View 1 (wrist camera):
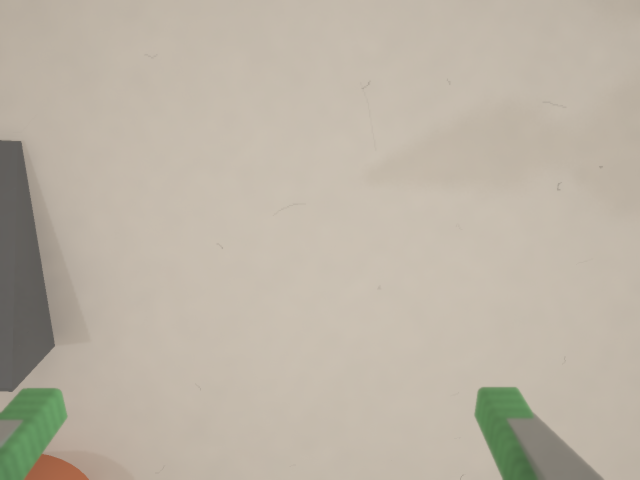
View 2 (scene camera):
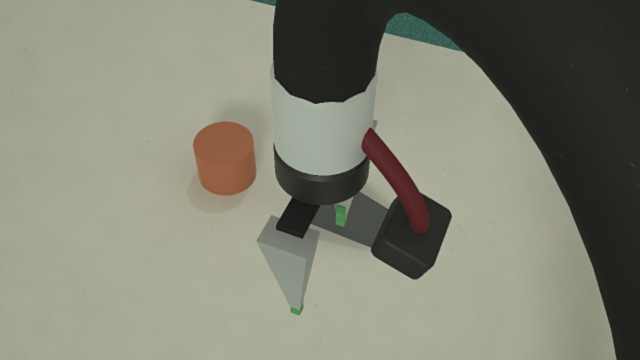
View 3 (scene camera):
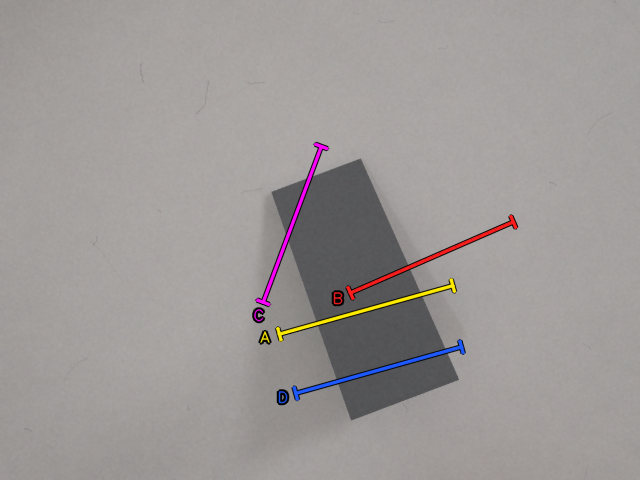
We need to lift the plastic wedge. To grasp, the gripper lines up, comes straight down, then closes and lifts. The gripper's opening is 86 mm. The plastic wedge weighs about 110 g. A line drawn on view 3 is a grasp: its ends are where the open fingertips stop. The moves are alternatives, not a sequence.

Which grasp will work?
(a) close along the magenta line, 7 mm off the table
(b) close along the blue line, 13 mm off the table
(b)

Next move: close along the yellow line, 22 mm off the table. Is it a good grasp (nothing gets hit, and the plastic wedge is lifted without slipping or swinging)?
Yes
